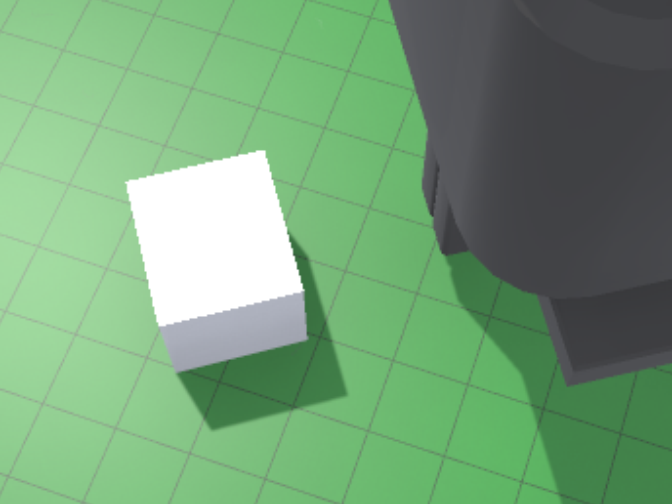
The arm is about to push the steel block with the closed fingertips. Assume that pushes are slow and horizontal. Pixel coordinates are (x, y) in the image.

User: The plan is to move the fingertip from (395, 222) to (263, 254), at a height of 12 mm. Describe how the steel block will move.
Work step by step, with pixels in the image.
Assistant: In the image, it goes mostly left.
The center of mass is at (219, 263).
The push's line passes through the center of mass.
Pushing left, through the center of mass, slides it with almost no turn.
Answer: It slides along with almost no turn.
